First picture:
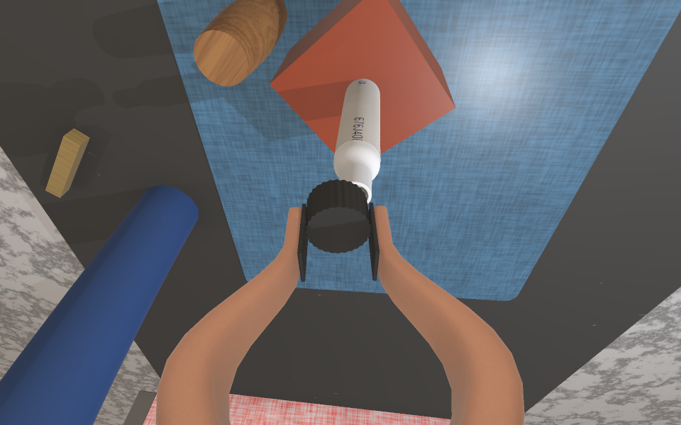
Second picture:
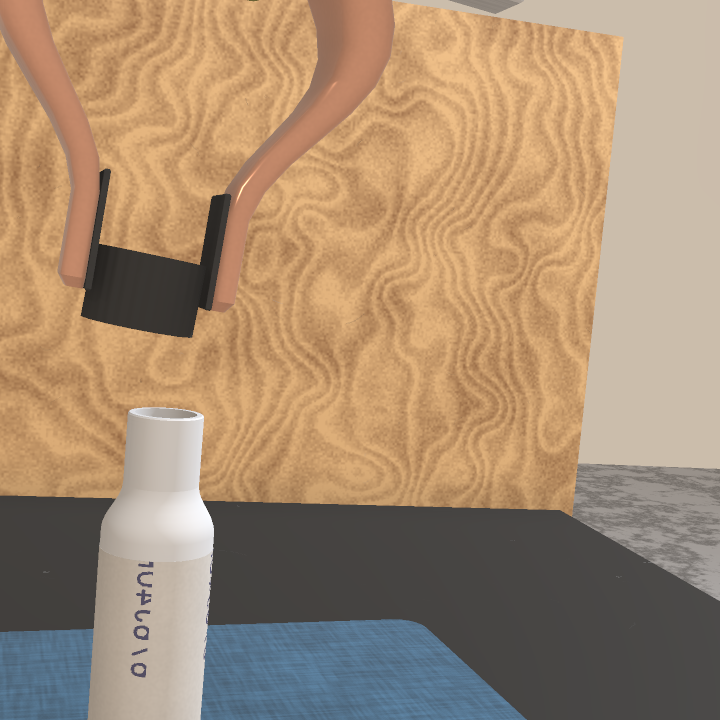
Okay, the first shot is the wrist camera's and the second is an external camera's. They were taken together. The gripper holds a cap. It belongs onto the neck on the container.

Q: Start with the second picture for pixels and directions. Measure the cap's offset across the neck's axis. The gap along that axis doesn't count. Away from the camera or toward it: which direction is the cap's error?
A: Away from the camera.
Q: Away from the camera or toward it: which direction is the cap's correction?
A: Toward the camera.
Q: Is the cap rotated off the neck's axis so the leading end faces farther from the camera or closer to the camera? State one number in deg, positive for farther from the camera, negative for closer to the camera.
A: -1
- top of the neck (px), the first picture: [354, 195]
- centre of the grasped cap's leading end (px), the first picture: [336, 203]
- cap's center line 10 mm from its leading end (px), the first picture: [338, 222]
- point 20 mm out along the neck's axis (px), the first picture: [351, 230]
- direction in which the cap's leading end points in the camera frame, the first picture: [-0.04, -0.67, 0.74]
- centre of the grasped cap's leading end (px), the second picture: [137, 326]
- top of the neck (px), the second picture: [166, 413]
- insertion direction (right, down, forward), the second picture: [-0.09, 0.99, 0.09]
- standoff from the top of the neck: 15.3 mm
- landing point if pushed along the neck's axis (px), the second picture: [131, 404]
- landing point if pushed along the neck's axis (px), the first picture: [340, 178]
